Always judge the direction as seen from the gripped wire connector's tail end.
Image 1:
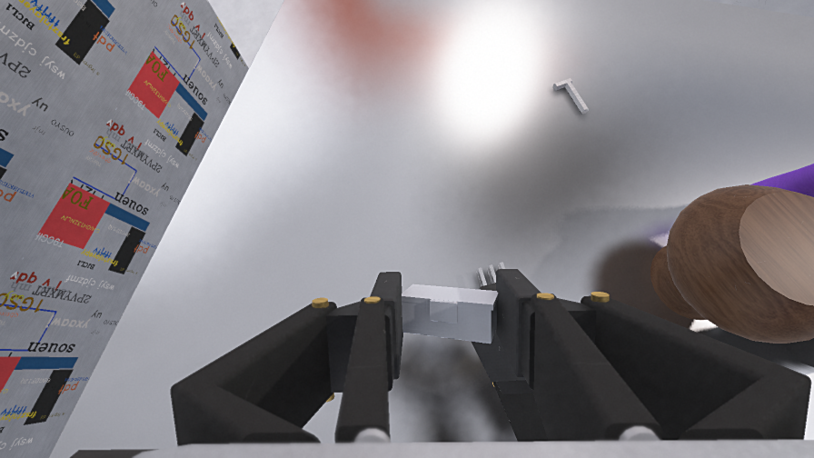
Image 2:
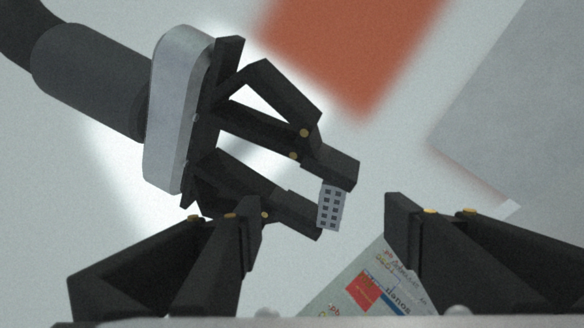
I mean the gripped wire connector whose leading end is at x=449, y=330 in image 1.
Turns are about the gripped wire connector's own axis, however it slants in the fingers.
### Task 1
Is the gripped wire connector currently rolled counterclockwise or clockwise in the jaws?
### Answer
Clockwise

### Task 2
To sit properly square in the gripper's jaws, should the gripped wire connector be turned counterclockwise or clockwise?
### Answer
Counterclockwise
